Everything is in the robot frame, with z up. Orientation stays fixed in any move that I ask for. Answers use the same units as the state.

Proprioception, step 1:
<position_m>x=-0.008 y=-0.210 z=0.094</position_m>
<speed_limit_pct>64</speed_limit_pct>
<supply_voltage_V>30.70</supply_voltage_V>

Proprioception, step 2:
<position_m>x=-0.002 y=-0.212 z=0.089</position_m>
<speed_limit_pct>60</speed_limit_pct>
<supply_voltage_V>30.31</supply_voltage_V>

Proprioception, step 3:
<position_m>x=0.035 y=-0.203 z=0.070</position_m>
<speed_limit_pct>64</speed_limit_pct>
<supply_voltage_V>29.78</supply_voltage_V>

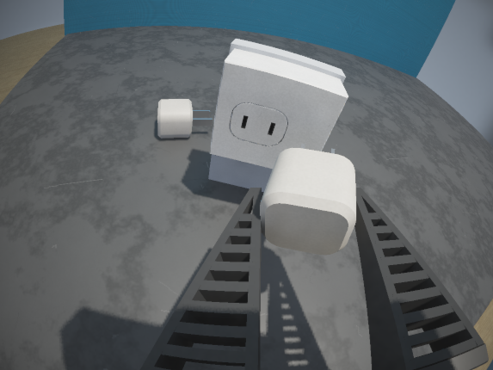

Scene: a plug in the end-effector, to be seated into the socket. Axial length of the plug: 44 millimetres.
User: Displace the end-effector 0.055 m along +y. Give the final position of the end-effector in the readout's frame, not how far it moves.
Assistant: x=0.035 y=-0.148 z=0.070
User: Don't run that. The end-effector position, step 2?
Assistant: x=-0.002 y=-0.212 z=0.089
